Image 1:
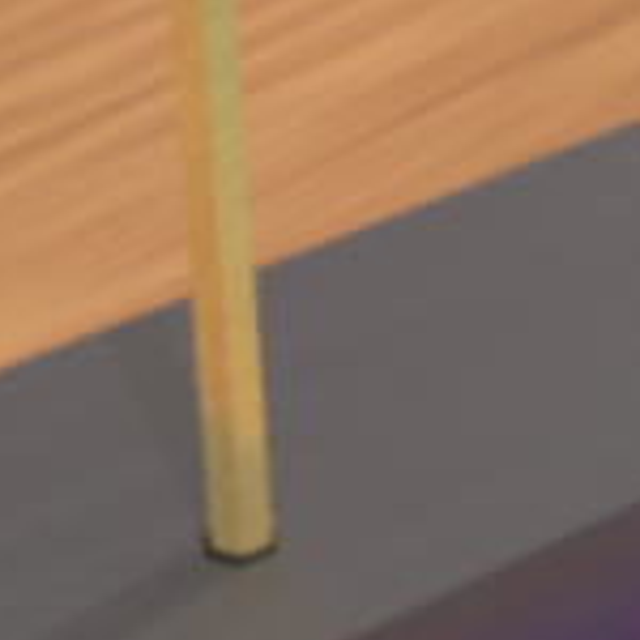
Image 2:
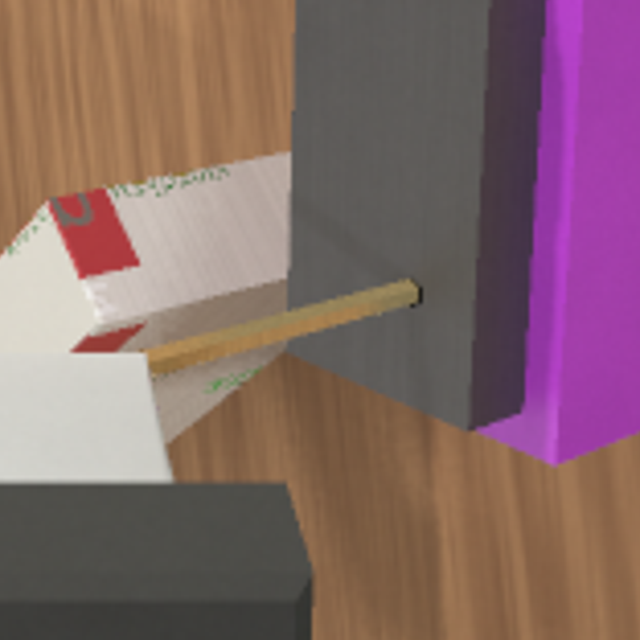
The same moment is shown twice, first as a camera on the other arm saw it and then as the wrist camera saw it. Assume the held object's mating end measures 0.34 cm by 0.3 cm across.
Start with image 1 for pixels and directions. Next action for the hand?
It's lined up and straight, so slide it straight in.
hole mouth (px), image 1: [239, 543]
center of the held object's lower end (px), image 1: [241, 539]
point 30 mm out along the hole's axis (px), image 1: [198, 3]
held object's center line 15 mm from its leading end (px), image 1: [222, 279]
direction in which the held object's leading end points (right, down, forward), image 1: [0.02, 0.92, 0.39]
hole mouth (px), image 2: [411, 292]
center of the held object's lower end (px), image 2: [410, 291]
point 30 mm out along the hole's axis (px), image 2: [230, 342]
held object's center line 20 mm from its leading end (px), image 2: [293, 323]
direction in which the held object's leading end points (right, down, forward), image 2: [0.82, -0.11, 0.57]
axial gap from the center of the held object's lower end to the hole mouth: 0.2 mm
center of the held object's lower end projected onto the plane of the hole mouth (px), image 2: [411, 291]
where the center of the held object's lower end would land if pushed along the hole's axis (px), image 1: [241, 541]
